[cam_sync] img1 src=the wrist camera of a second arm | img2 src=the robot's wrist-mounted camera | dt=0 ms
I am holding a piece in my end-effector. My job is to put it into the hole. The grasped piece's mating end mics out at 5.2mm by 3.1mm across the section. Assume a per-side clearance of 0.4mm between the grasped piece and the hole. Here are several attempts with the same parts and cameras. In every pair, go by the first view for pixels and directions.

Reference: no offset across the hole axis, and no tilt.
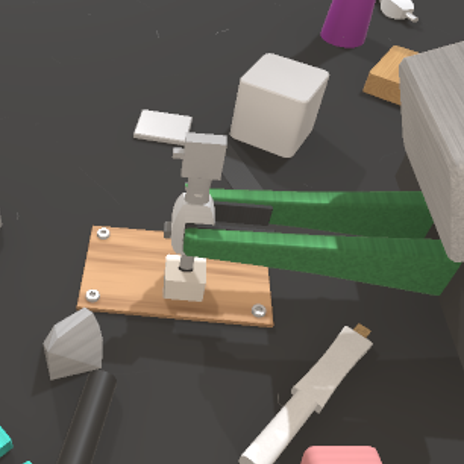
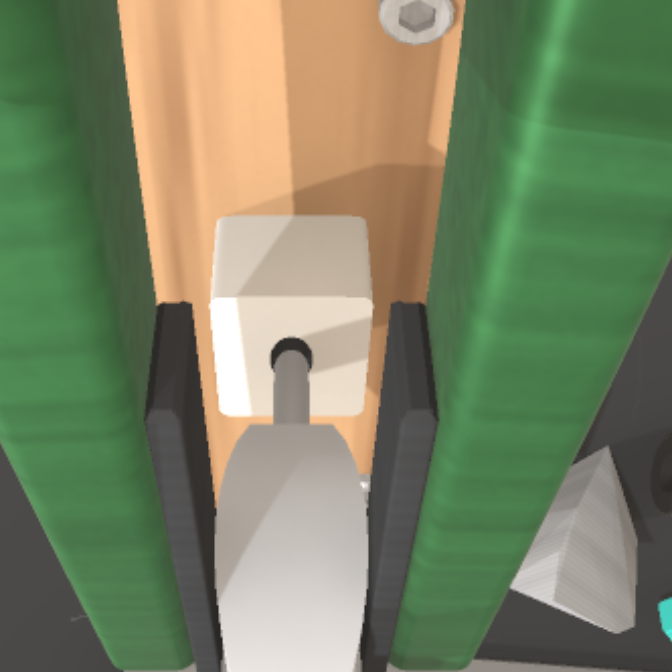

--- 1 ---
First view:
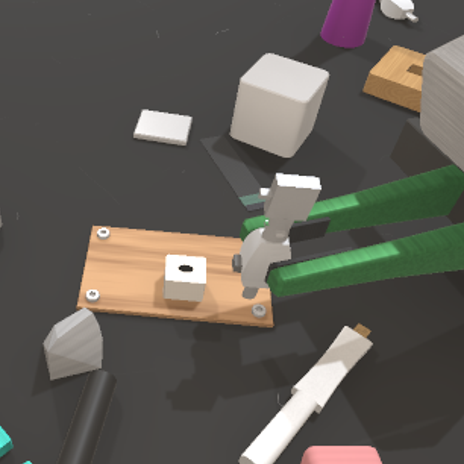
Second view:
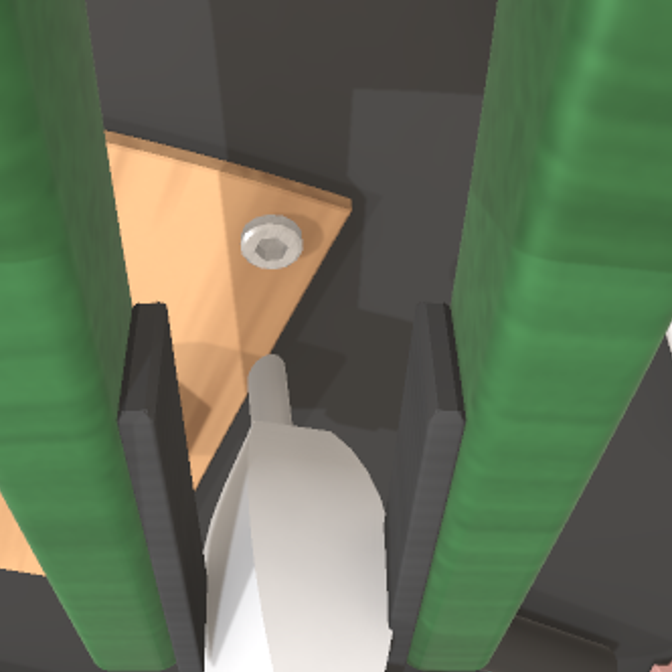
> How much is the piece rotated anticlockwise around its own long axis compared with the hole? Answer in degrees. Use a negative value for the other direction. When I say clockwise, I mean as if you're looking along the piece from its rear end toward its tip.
2.8

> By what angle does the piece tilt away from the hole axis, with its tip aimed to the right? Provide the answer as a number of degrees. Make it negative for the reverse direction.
-4.0

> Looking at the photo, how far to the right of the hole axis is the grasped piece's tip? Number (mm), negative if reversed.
25

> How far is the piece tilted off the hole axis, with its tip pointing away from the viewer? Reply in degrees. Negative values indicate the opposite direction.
3.9
